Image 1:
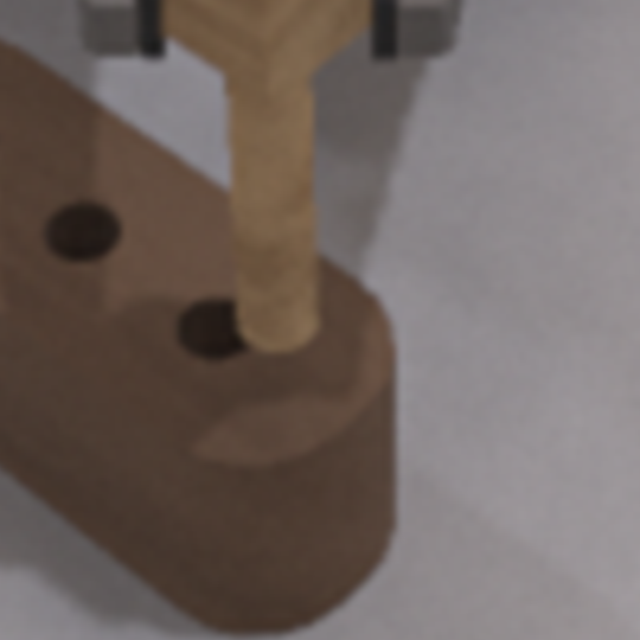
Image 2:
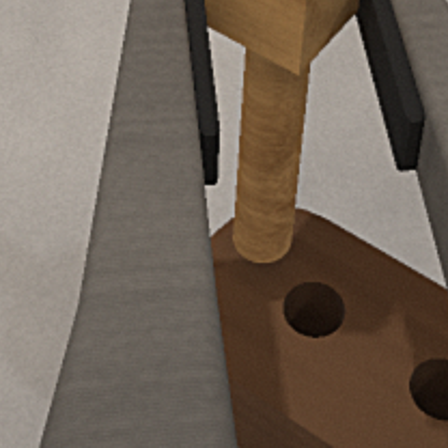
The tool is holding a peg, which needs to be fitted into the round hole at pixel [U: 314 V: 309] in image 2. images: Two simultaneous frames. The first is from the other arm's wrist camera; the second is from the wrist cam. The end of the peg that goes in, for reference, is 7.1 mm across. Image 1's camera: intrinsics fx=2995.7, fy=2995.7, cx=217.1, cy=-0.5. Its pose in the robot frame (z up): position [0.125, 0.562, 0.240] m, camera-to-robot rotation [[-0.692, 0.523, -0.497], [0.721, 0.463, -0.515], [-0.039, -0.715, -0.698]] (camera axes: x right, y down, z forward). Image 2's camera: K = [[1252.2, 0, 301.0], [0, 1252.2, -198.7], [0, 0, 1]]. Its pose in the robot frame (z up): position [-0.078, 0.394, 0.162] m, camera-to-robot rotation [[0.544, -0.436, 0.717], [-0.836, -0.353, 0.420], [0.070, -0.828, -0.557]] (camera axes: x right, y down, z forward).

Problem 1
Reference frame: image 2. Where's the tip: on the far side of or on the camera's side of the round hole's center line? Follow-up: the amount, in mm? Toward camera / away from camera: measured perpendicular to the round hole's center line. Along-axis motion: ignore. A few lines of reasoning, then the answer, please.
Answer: Image 2: tip at (262, 237), round hole at (314, 309)
Image 1: tip at (278, 320), round hole at (215, 328)
Let g be the gap along the axis, d the offset away from image 2's camera, and s the offset to the right in image 2
s ≈ -7.1 mm
In image 2 it looks 7.0 mm out along the axis: 0.56 g + 0.83 d + 0.03 s = 7.0
In image 1 it looks 0.3 mm out along the axis: 0.64 g - 0.73 d + 0.24 s = 0.3
Solving: g = 7.4 mm, d = 3.7 mm
So: far side, 3.7 mm

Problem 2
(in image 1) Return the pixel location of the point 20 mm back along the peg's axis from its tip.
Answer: (271, 167)

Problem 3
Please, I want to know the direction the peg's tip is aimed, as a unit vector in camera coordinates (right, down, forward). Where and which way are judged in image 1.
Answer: [0.04, 0.72, 0.70]

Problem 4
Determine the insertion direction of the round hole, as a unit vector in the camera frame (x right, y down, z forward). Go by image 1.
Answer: [0.04, 0.72, 0.70]

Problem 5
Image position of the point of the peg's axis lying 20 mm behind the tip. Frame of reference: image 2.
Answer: (272, 123)

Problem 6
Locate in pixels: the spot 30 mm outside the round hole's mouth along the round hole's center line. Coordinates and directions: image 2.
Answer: (335, 141)

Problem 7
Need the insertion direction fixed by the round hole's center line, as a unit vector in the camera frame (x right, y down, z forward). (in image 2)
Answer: [-0.07, 0.83, 0.56]

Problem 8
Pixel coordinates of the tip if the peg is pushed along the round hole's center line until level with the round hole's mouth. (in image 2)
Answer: (259, 275)

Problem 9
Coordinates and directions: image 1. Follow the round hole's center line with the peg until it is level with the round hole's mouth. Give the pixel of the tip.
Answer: (280, 373)
